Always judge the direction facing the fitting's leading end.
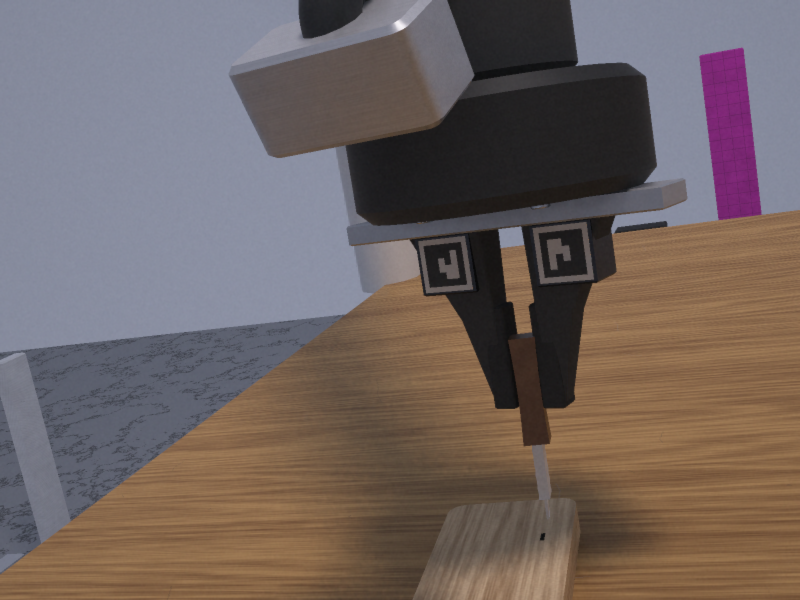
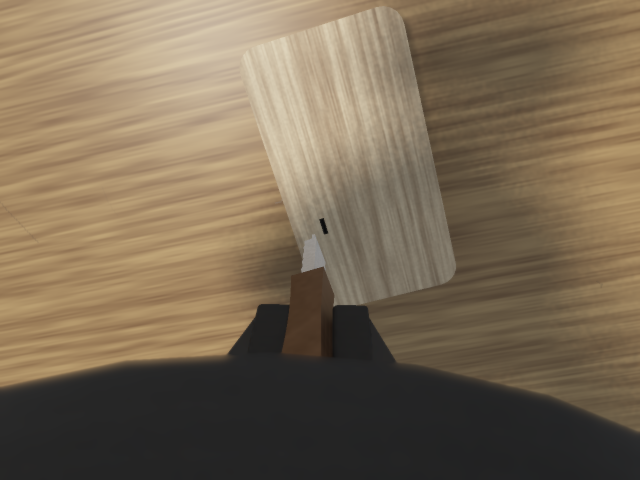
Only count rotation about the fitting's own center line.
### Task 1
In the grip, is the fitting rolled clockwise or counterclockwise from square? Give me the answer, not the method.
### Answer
clockwise
